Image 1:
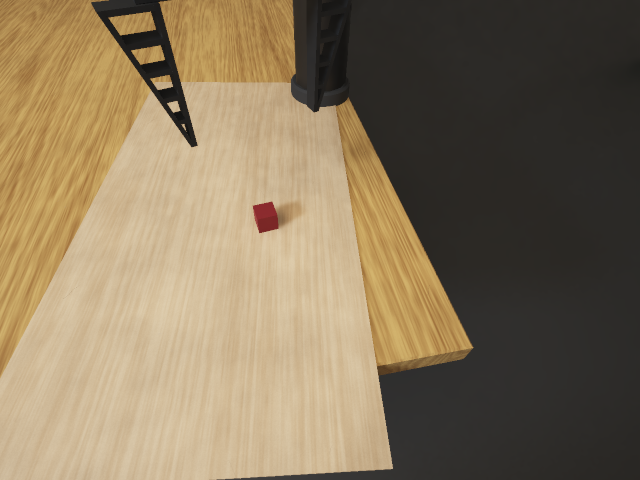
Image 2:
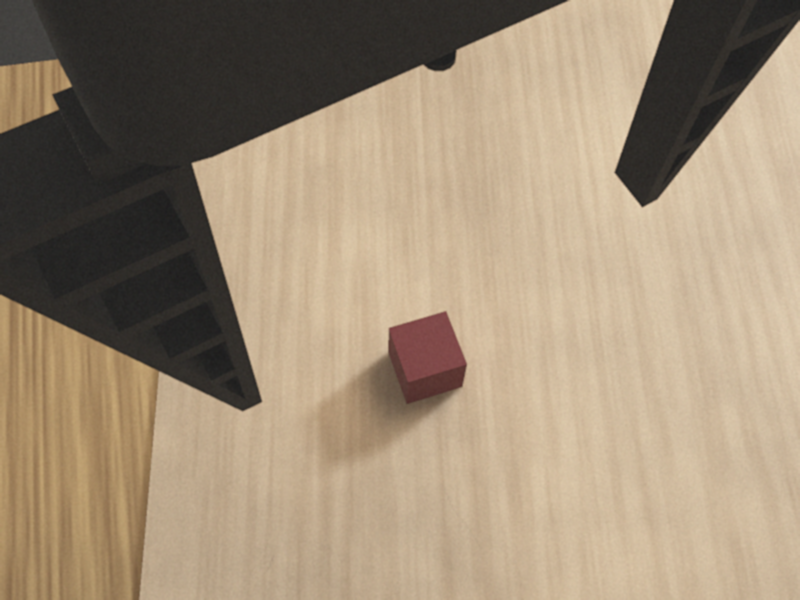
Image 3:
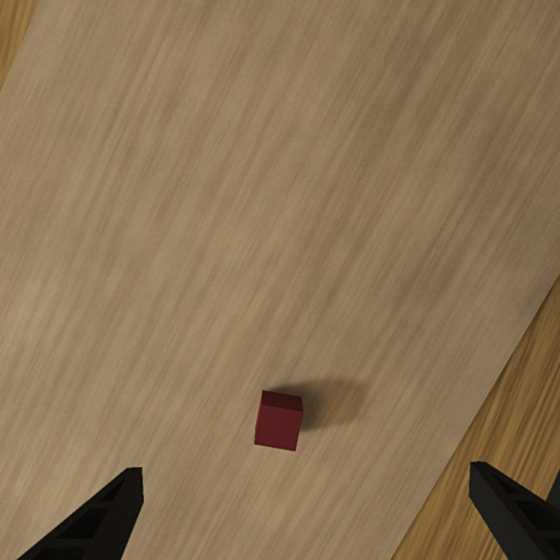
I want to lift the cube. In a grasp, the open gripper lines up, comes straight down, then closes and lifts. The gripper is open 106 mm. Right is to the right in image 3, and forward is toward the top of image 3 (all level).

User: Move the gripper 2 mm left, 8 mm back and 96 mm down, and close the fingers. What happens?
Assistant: It's held firmly, and lifts cleanly.

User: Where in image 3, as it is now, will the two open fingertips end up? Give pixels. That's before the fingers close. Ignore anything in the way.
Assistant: (183, 401) and (396, 398)

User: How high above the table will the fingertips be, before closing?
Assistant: 8 mm

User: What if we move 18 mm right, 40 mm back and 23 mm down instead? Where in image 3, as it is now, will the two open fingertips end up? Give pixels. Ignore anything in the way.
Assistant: (209, 551) and (491, 546)
